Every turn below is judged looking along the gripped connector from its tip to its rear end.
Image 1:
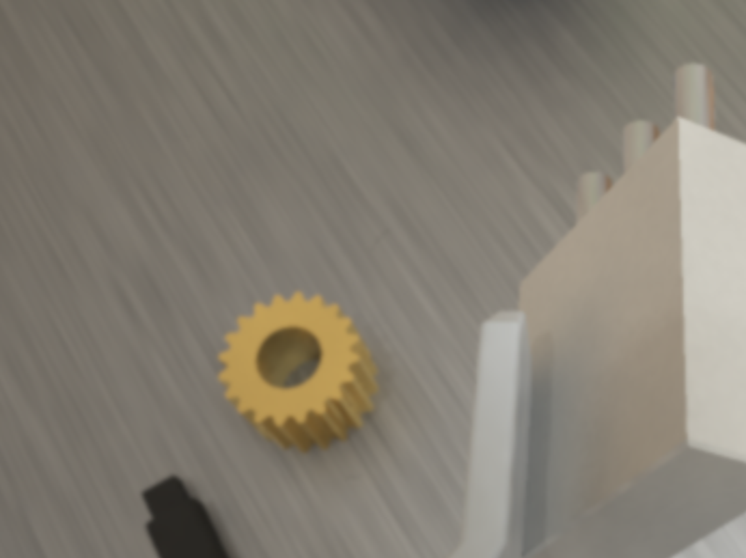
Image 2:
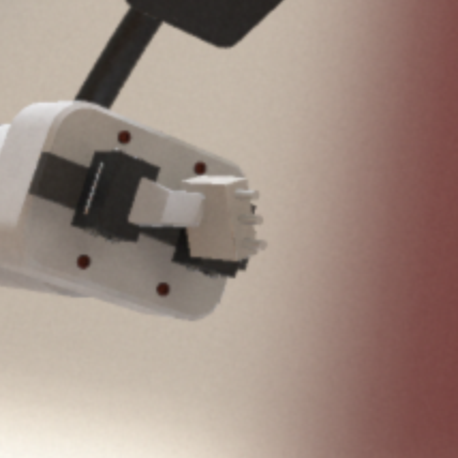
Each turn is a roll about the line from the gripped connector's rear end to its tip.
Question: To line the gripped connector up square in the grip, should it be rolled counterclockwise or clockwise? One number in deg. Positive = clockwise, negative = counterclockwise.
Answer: 31

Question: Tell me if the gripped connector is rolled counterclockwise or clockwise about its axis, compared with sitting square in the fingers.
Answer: Counterclockwise
